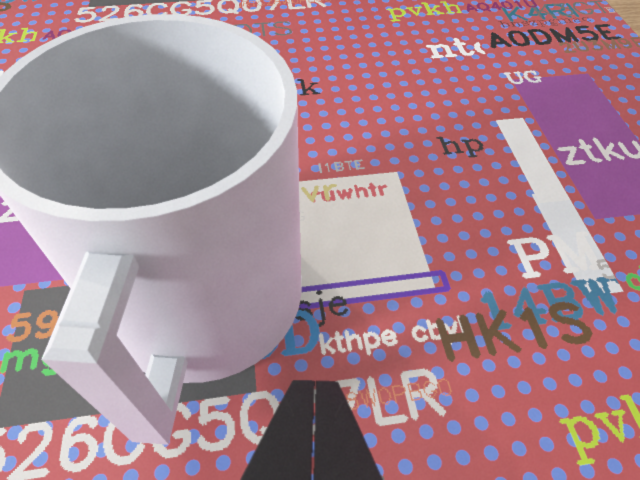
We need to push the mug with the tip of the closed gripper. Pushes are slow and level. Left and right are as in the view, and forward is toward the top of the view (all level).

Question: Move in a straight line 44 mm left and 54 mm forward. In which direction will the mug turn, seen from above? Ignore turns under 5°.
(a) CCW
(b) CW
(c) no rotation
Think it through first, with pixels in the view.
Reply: The push goes from (315, 388) to (184, 228).
In the view, it goes mostly up.
The center of mass is at (180, 240). Projected to the push's height, it's at (171, 215).
The push's line passes through the center of mass.
Pushing up, through the center of mass, slides it with almost no turn.
Answer: c

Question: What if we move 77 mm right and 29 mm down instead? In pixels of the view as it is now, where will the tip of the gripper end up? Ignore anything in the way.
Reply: (555, 421)

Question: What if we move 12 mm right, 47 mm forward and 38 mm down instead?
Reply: (346, 302)

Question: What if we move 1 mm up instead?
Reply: (315, 387)
